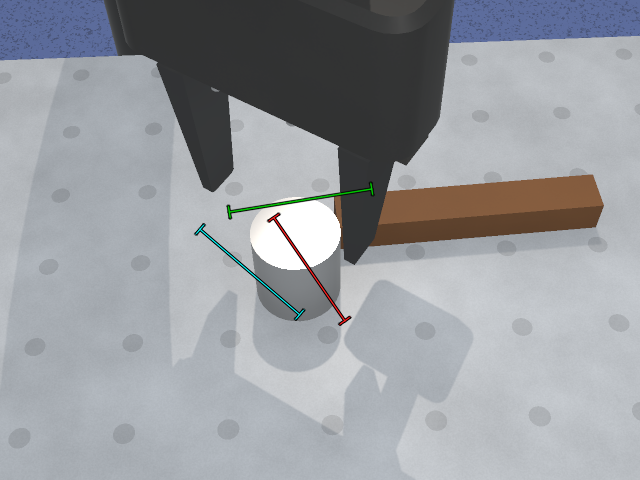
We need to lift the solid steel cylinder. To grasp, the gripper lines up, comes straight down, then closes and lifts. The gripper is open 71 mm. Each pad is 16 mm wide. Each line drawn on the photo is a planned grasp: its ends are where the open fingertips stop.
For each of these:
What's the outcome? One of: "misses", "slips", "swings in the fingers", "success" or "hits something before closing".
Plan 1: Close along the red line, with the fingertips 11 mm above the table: success
